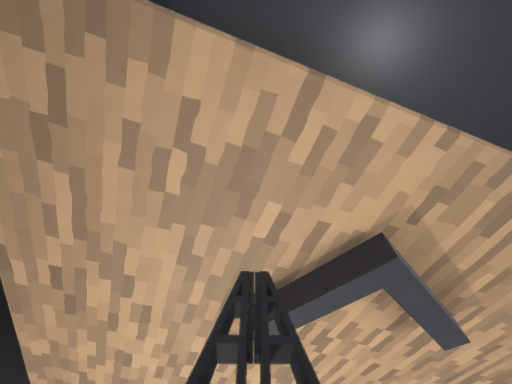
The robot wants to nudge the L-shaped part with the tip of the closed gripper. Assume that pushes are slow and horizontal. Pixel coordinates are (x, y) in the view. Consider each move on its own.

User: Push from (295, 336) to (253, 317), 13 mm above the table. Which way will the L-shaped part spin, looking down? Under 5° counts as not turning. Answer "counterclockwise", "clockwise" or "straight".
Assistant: clockwise

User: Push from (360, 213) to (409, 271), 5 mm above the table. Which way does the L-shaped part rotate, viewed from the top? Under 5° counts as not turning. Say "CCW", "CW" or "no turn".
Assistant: CW

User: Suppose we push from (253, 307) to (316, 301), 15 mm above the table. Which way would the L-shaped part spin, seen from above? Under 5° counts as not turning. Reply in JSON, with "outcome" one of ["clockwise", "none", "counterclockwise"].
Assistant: {"outcome": "counterclockwise"}

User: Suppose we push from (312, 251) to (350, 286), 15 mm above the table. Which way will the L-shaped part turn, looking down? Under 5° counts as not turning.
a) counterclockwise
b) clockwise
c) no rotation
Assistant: c

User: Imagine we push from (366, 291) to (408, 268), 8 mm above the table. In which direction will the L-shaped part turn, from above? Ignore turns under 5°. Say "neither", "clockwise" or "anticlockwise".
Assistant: neither

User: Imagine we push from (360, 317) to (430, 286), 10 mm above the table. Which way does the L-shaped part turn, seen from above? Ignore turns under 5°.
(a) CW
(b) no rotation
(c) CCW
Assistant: c

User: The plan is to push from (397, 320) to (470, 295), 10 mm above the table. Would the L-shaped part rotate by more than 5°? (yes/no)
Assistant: yes

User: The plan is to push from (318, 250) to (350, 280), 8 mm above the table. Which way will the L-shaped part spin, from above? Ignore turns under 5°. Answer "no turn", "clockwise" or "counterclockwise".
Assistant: no turn

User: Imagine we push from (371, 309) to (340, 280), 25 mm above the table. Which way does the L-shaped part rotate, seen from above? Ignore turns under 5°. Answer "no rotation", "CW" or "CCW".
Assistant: no rotation
